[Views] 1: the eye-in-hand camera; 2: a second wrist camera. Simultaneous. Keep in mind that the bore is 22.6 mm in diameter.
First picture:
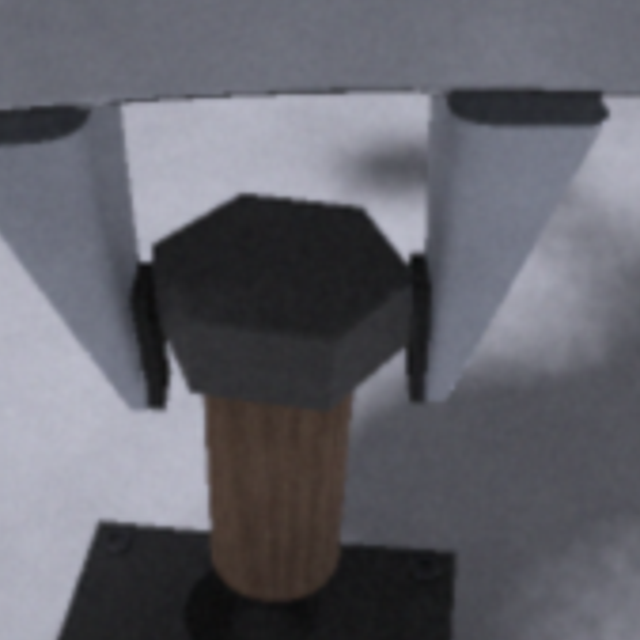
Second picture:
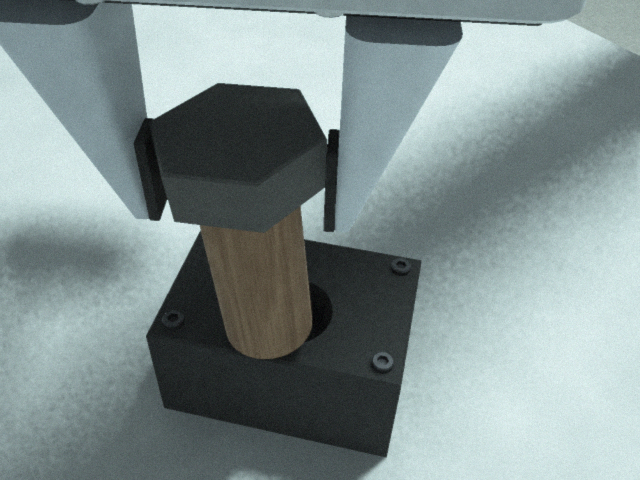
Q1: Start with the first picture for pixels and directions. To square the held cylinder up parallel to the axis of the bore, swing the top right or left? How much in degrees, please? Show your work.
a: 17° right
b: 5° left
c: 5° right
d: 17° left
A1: Tip at [274, 553]
50 mm back along its center line: [280, 320]
If it were straight, that would be at [249, 322]
The difference has a component of 31.0 px right
At about 7.43 px/mm, that's 31.0 / 7.43 = 4.2 mm
Its top leans asin(4.2 / 50) = 5° that way, so its tip points left
So: b

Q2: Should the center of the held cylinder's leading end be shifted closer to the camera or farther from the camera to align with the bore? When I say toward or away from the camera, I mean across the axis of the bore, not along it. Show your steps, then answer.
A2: The first picture: tip at [274, 553], bore at [250, 610]
The second picture: tip at [269, 326], bore at [290, 309]
Let g be the gap along the axis, d the offset away from the first picture's camera, and s the offset to the right in the first picture
s ≈ 5.4 mm
In the first picture it looks 8.8 mm out along the axis: 0.58 g + 0.82 d - 0.02 s = 8.8
In the second picture it looks -4.1 mm out along the axis: 0.63 g - 0.77 d - 0.02 s = -4.1
Solving: g = 3.7 mm, d = 8.2 mm
So: closer
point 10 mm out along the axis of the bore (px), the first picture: [244, 574]
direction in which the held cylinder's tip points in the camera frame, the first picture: [-0.10, 0.72, 0.69]
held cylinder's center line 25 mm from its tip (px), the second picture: [257, 257]
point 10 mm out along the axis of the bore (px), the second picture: [290, 284]
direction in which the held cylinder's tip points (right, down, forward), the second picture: [0.05, 0.71, 0.70]
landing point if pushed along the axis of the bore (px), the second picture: [270, 335]
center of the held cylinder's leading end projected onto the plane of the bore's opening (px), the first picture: [276, 567]

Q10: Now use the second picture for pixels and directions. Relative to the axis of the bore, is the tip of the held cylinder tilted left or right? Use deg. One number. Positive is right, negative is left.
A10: 5

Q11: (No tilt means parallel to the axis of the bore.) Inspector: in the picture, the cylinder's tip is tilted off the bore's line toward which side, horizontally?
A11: Right
